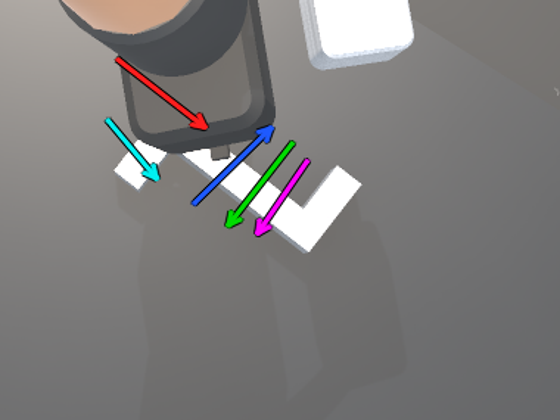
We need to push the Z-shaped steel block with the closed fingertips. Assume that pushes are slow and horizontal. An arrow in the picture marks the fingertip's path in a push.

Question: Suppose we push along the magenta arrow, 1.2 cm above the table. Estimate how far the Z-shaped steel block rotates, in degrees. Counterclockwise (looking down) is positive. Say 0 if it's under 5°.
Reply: -29
